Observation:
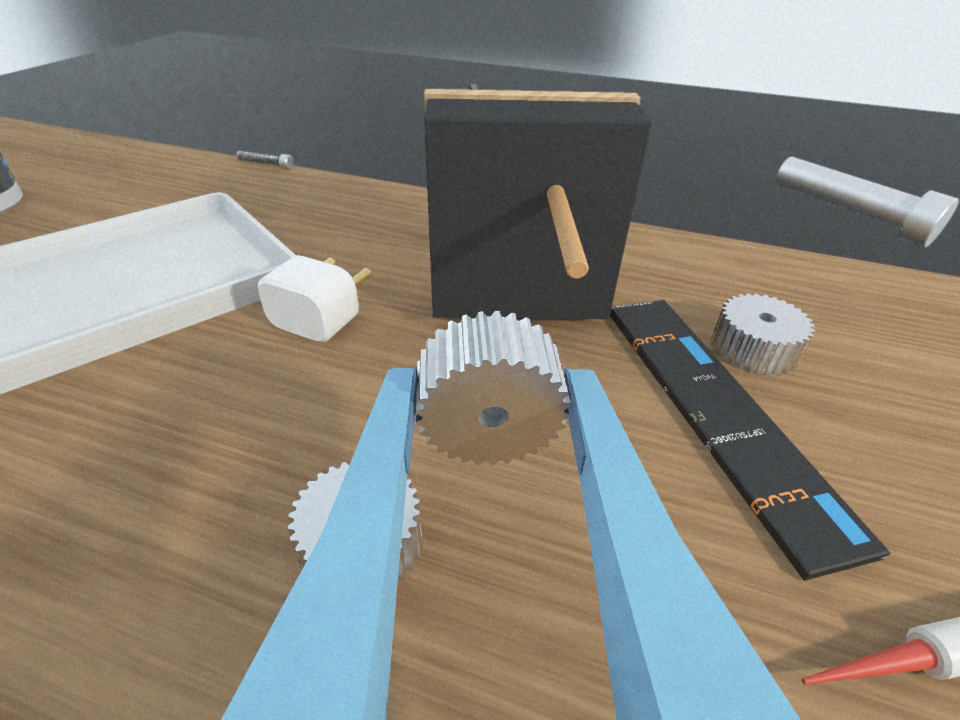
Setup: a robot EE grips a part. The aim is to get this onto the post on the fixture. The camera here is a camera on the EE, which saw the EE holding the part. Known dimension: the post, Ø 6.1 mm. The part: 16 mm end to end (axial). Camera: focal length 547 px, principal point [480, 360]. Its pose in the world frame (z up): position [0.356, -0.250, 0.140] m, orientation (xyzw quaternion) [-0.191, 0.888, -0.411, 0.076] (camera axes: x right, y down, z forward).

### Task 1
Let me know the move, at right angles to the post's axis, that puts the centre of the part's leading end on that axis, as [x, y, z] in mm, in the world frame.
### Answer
[-23.2, -10.6, 7.6]
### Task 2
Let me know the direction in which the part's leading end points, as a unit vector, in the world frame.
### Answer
[0.46, -0.89, 0.02]
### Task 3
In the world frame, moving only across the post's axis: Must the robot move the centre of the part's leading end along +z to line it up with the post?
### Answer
yes
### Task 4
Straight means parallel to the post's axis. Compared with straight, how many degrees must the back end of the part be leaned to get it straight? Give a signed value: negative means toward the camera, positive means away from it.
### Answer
-2°
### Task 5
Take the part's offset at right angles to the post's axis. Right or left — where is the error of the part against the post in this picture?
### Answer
Left
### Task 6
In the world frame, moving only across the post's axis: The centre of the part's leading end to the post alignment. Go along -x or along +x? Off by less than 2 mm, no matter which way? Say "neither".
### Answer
-x
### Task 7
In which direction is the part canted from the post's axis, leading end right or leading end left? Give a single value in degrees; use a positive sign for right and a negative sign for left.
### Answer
-2
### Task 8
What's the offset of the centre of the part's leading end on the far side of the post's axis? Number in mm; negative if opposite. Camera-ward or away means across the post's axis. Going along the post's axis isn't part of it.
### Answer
2.0
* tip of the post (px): [577, 270]
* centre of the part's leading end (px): [488, 368]
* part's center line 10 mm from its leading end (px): [491, 397]
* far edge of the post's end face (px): [578, 277]
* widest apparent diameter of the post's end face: 19 px
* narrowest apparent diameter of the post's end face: 15 px
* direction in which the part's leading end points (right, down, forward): [-0.06, -0.66, 0.75]
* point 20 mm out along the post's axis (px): [589, 312]
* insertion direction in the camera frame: [-0.02, -0.65, 0.76]
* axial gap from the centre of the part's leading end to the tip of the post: 32.9 mm
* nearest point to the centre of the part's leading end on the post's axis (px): [599, 344]
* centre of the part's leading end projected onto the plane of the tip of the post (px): [485, 292]
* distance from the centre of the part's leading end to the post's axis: 26.6 mm
